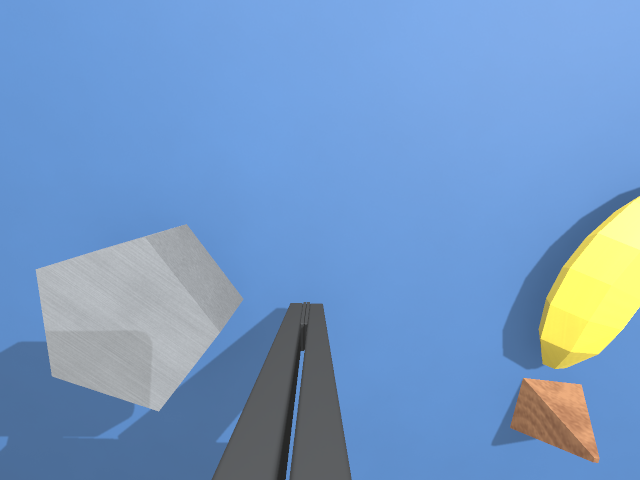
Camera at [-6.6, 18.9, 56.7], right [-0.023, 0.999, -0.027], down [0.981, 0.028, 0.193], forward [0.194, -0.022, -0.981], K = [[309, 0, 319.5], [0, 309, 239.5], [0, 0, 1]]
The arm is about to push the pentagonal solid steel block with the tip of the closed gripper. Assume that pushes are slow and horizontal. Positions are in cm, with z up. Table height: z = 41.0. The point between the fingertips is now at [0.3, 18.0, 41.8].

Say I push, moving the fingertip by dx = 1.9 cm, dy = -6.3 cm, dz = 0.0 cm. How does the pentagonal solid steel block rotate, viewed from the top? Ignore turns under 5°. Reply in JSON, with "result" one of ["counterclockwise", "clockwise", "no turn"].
{"result": "clockwise"}

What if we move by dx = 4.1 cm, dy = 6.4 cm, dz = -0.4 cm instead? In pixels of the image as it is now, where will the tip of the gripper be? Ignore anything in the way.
[422, 386]

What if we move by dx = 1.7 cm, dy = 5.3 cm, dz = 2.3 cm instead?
[420, 376]
